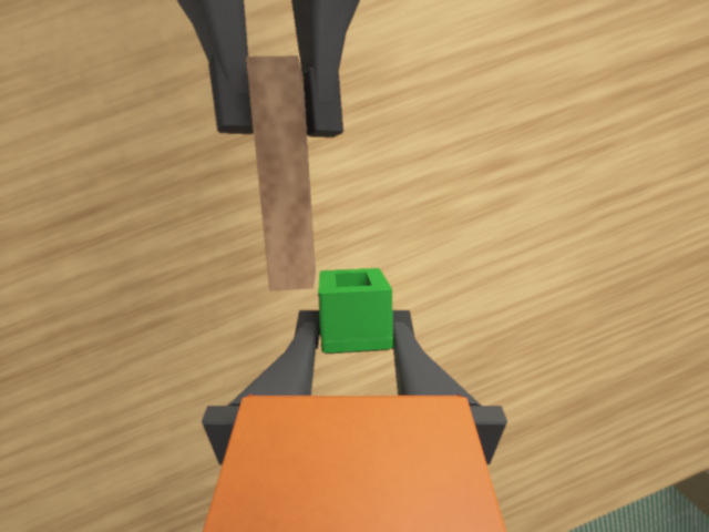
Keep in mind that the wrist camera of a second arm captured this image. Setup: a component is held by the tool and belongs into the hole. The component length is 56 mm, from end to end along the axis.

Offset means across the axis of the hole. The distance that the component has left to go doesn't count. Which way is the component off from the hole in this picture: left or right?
left
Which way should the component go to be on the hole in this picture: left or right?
right
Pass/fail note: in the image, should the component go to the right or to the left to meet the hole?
To the right
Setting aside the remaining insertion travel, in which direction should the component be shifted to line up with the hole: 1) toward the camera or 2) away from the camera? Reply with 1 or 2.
2
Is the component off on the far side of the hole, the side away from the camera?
No
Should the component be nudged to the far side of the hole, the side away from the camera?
Yes
